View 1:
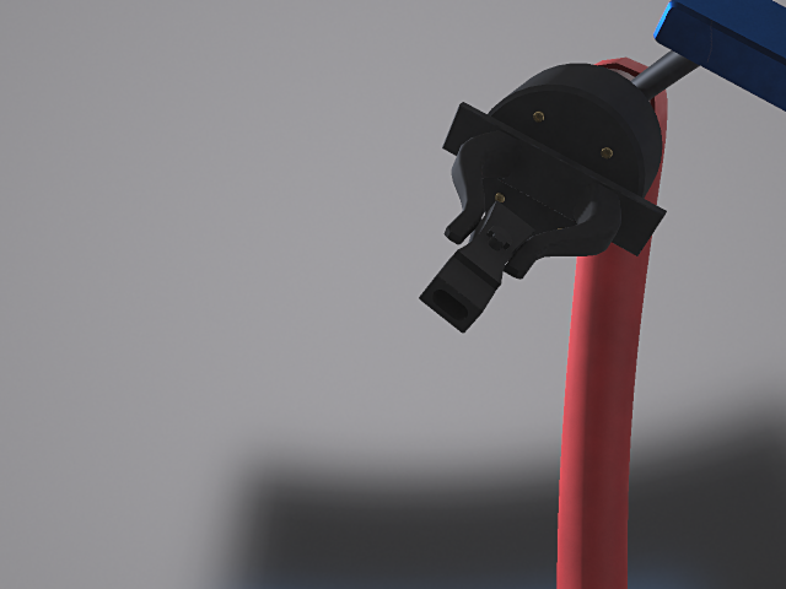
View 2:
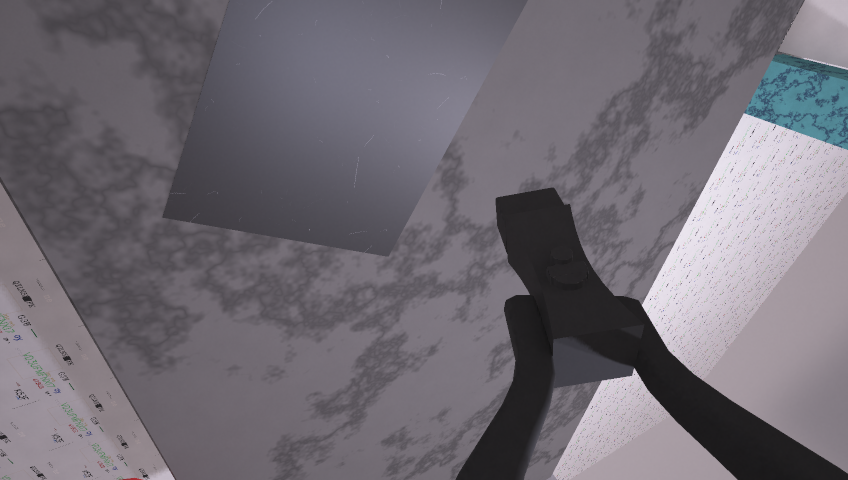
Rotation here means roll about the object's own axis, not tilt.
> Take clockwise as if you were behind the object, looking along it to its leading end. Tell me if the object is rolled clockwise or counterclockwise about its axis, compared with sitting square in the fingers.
Counterclockwise
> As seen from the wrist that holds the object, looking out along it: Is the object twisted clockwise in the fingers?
No
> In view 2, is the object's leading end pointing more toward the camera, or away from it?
Away
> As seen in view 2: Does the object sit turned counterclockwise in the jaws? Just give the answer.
Yes
